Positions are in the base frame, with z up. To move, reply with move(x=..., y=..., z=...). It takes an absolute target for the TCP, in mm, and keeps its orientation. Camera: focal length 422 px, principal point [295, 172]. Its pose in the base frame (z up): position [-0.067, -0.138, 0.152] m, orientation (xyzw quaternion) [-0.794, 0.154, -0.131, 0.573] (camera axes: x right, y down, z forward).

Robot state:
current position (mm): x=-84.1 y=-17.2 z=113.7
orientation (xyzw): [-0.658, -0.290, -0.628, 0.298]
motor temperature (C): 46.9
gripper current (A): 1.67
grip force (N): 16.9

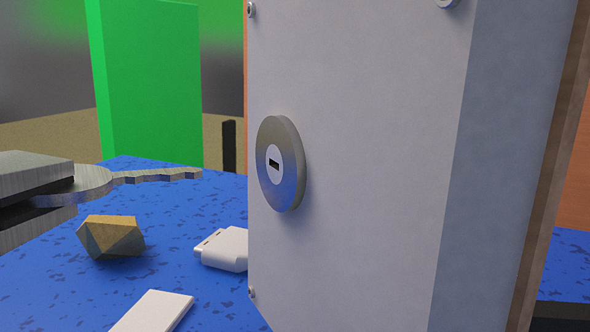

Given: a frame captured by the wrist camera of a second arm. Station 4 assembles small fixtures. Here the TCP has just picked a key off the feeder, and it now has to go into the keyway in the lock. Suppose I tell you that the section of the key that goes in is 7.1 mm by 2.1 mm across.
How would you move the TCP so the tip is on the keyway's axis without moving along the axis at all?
move(x=-83.9, y=-19.6, z=114.3)
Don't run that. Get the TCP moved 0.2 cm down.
move(x=-84.1, y=-17.2, z=111.7)
